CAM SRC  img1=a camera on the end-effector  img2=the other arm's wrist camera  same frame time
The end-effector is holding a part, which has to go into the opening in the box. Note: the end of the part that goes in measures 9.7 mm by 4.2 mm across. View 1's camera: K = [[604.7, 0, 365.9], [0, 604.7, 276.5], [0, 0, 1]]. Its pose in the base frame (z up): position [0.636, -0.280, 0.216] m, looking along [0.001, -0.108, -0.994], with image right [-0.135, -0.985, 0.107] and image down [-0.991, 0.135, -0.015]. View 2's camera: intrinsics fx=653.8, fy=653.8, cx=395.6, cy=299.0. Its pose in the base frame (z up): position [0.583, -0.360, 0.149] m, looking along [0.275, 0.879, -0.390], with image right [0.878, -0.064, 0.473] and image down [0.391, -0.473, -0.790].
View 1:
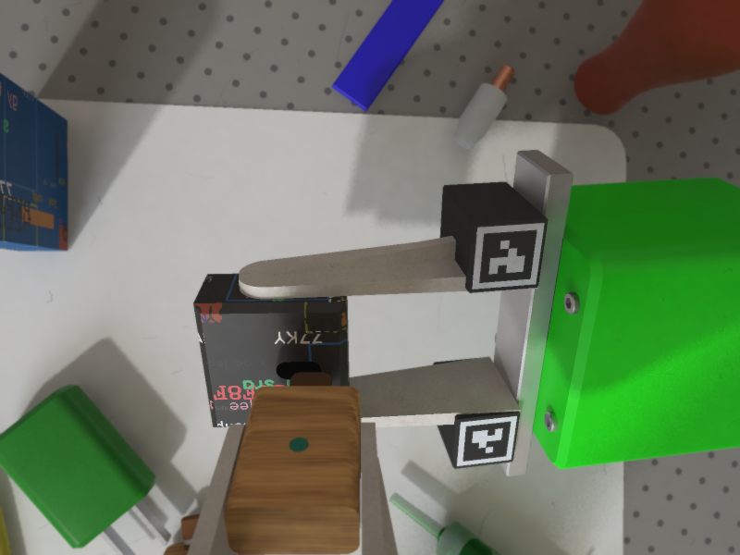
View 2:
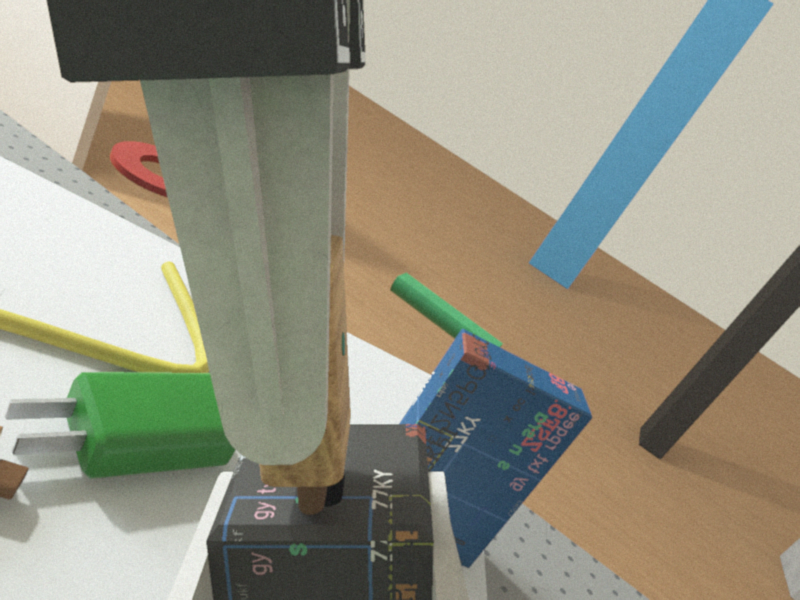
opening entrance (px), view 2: (329, 487)

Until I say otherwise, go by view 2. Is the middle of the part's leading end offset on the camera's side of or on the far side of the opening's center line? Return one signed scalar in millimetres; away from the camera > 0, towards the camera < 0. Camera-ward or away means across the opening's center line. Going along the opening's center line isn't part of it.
-2.6
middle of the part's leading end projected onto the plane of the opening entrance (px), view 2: (313, 497)
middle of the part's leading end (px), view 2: (313, 496)
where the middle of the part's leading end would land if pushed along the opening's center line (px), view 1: (311, 378)

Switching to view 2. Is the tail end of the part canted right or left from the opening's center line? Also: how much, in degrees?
left, 1°
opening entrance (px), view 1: (298, 370)
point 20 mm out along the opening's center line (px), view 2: (325, 382)
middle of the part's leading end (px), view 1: (311, 379)

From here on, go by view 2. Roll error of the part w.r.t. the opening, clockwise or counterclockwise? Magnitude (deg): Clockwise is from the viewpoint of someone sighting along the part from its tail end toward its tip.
0°

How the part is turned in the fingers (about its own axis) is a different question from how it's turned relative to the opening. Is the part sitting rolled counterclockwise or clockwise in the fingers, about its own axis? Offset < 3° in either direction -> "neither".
neither
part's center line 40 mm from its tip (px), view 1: (294, 522)
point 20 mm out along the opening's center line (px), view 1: (290, 429)

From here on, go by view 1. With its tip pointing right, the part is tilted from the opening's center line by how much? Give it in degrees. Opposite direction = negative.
1
